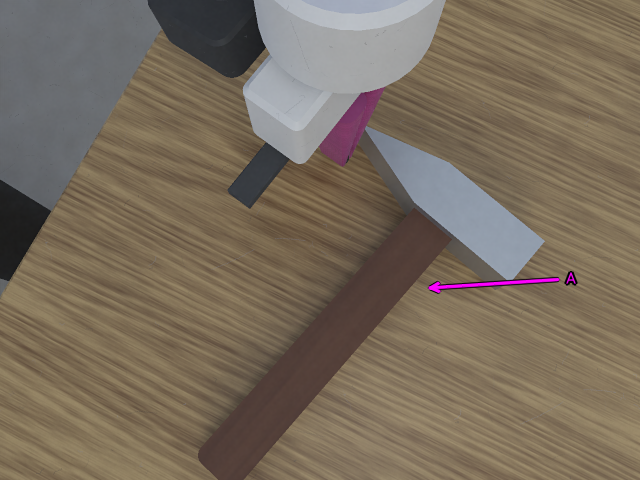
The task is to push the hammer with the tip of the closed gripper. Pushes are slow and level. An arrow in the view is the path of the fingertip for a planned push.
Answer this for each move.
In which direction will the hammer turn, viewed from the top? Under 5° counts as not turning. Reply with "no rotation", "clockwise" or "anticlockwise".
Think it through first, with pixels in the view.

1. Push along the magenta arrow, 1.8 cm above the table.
Center of mass: (442, 223)
Path: (557, 279) to (430, 287)
Looking along the push, its line passes 3.4 cm left of the center of mass.
Pushing on the left turns it clockwise.
Answer: clockwise
